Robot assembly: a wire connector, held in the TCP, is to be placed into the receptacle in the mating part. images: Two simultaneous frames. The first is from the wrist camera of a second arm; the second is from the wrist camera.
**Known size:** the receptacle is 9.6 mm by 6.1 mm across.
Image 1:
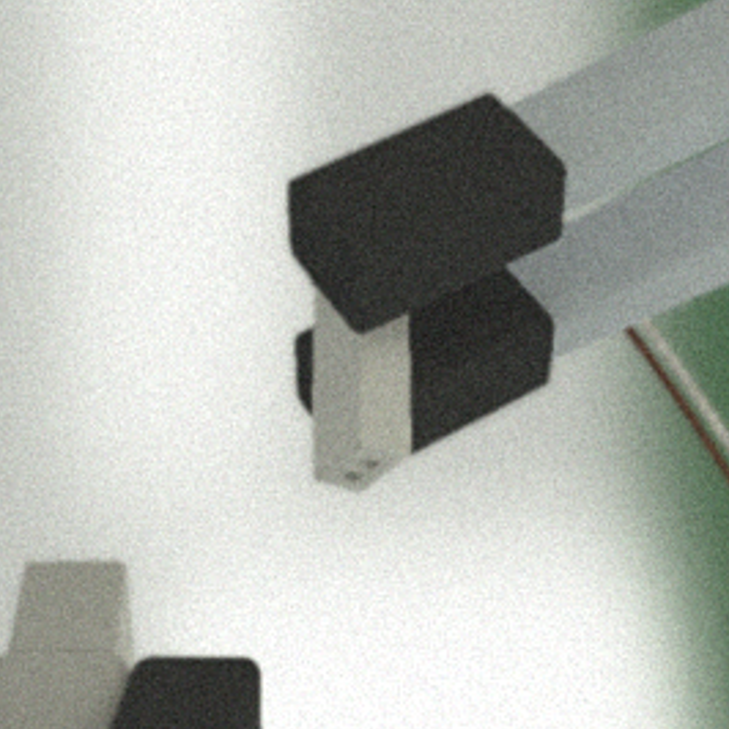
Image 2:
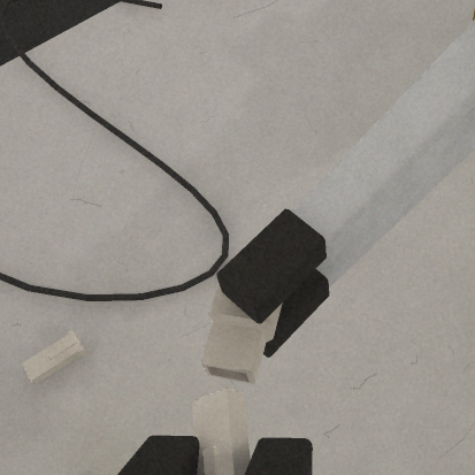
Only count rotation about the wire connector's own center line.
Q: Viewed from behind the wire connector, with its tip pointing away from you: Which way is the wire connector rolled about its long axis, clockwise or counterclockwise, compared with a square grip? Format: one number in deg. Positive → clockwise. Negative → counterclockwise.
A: -31
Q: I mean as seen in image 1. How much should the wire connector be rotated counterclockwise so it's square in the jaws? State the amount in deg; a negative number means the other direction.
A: +31
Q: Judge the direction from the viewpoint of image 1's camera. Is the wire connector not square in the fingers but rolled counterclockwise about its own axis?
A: no
